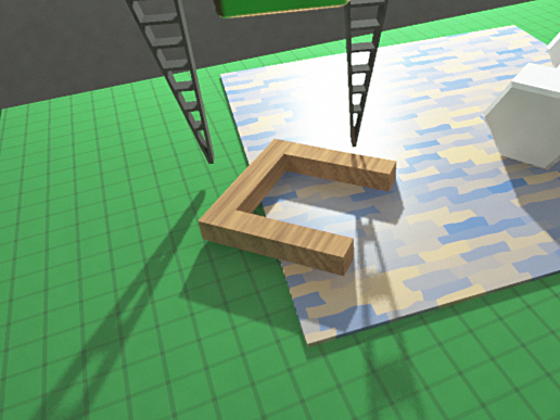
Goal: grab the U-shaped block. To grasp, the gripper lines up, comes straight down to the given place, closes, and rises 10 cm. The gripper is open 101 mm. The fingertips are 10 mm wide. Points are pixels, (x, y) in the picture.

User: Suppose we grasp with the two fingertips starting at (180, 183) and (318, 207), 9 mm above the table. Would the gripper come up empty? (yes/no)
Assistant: no
